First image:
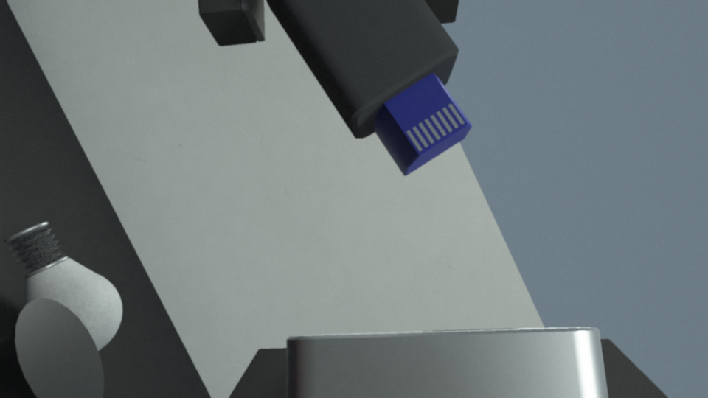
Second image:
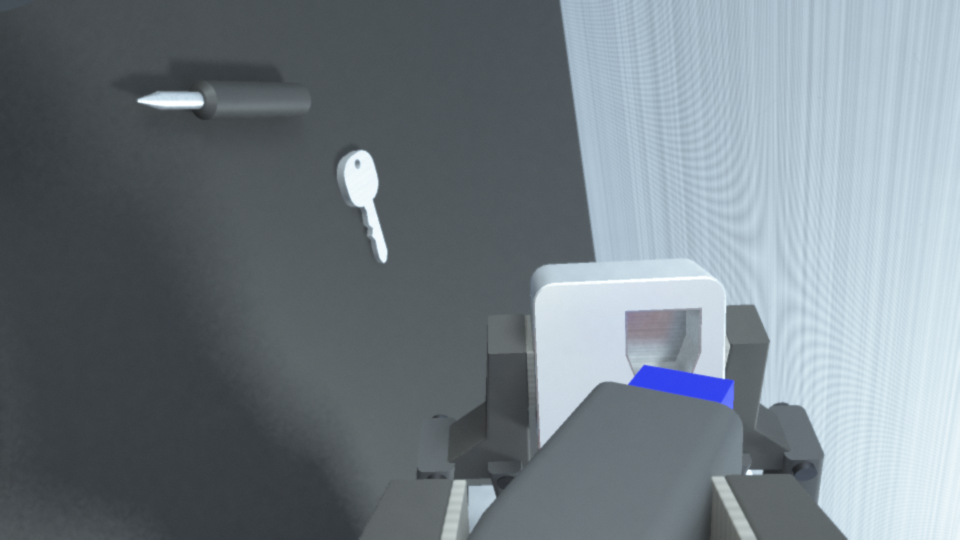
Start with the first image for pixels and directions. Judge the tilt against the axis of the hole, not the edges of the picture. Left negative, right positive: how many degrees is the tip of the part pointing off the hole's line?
29°

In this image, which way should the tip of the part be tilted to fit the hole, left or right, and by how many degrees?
Left, 29 degrees

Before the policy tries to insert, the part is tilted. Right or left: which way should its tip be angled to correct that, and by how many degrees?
Left, 29 degrees

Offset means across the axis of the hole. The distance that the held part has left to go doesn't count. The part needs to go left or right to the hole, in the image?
Right

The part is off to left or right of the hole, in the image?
Left

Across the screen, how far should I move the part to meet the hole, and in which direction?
2 mm to the right

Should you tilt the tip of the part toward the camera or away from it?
toward

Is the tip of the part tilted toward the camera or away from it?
away
